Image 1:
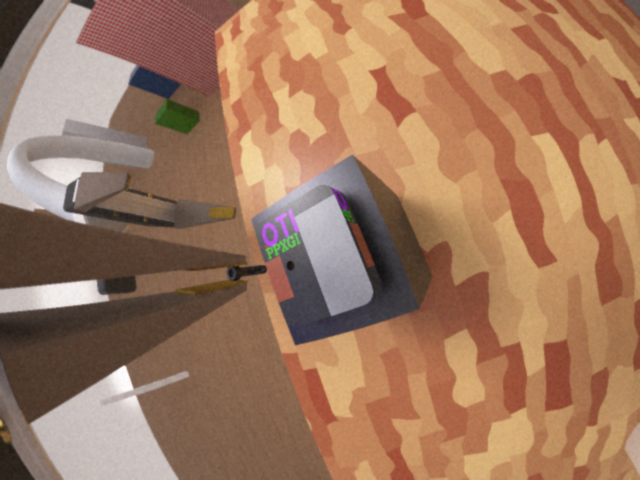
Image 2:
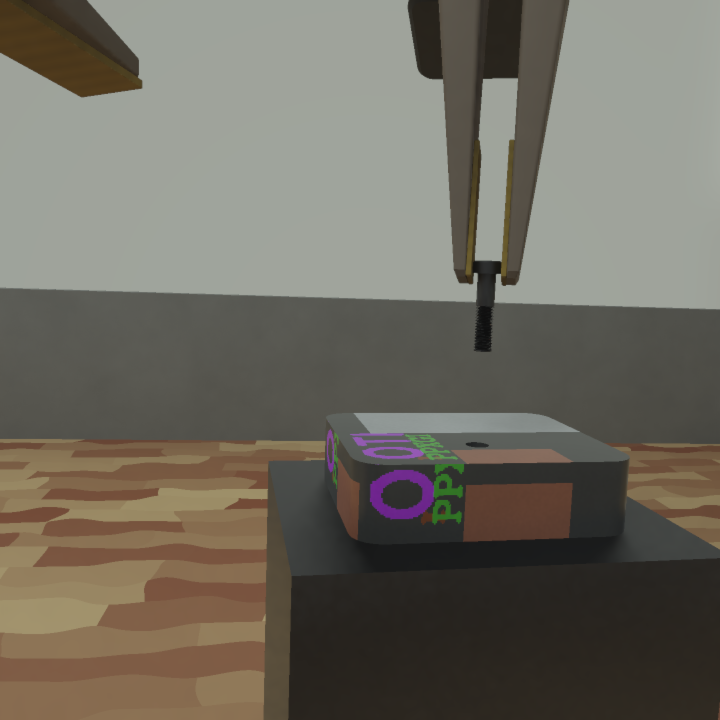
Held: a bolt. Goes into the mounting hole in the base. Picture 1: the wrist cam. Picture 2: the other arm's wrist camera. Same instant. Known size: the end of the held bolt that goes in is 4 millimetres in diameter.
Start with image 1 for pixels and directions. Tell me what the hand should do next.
It's lined up and straight, so slide it straight in.
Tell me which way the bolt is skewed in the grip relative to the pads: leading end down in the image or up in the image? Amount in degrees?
Up, 0.3°
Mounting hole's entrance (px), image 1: x=290, y=265
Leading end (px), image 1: x=263, y=269
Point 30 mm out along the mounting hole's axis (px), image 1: x=248, y=270
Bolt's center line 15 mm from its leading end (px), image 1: x=238, y=272
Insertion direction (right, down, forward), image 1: [0.47, 0.01, 0.88]
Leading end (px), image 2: x=482, y=351
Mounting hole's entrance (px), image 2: x=477, y=444
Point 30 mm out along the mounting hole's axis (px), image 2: x=484, y=306
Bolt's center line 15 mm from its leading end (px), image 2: x=486, y=280
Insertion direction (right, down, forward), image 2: [-0.03, 0.99, 0.12]
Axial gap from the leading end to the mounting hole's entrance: 20.5 mm
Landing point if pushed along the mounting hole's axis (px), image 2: x=477, y=444
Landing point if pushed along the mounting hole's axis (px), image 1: x=290, y=265
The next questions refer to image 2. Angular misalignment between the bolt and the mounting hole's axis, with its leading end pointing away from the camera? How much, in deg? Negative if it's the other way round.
0.2
